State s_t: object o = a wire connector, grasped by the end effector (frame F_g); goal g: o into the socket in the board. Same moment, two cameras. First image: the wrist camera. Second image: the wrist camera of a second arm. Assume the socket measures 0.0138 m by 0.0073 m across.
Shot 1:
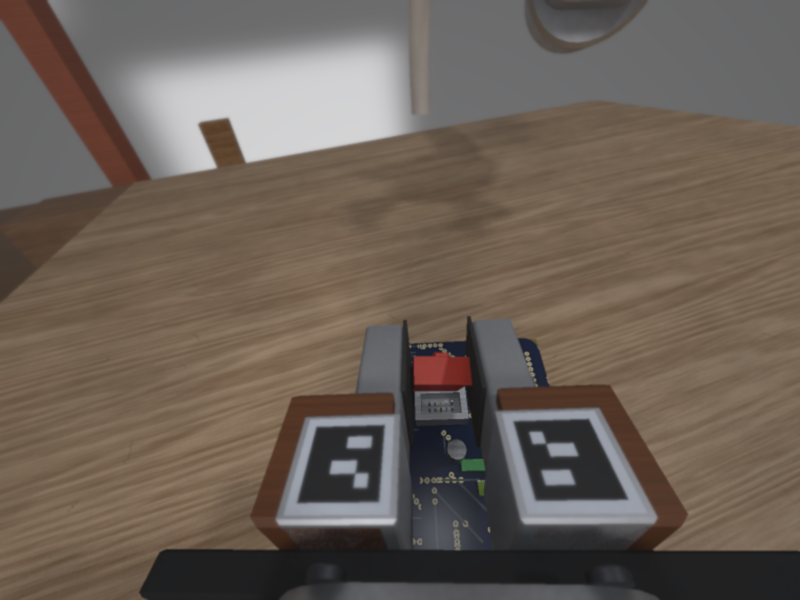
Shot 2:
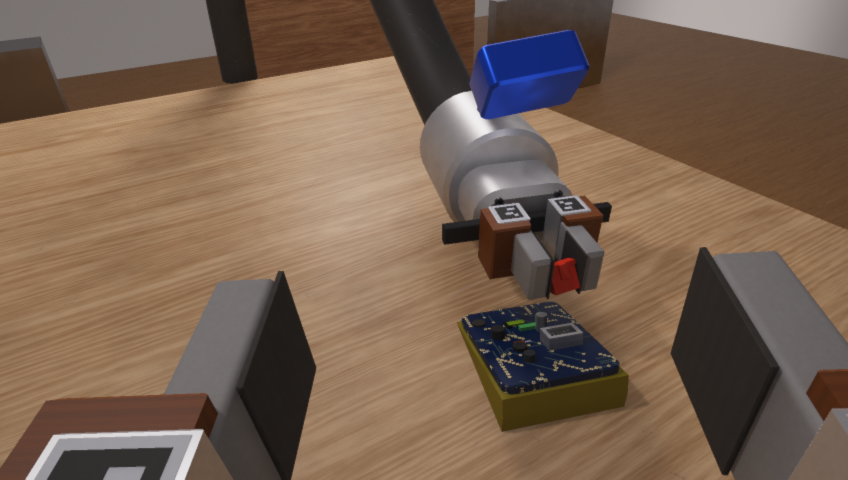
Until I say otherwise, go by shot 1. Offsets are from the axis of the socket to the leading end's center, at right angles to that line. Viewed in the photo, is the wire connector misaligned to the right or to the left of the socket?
Left
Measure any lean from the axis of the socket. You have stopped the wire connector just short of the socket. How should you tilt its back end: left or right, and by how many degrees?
Left, 10°
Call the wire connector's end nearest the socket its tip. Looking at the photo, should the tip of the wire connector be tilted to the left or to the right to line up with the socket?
To the right.
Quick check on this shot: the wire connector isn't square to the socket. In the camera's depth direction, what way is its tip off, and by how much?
Away from the camera, 13°
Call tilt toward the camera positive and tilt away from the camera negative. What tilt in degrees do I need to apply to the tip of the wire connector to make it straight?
+13°
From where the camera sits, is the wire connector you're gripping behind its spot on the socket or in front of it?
In front
